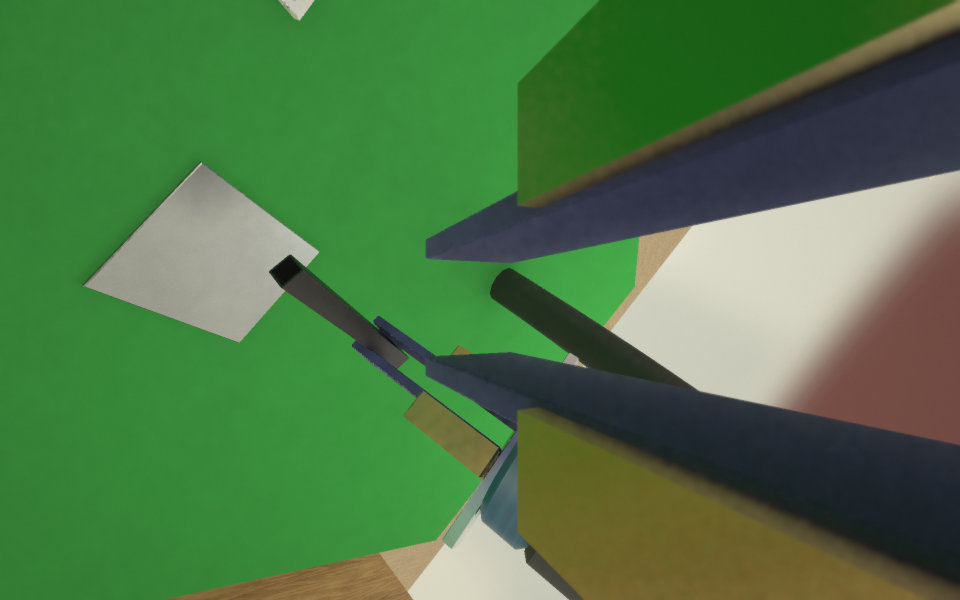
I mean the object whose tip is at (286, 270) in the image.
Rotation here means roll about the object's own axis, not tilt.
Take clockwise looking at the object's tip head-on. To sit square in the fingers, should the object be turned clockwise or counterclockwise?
Counterclockwise
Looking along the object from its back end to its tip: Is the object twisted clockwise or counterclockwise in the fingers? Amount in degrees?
Counterclockwise, 11.2°
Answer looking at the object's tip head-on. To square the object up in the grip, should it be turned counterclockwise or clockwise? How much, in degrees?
Counterclockwise, 11.2°
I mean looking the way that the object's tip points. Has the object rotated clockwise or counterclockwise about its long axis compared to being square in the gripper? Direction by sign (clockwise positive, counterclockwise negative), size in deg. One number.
-11.2
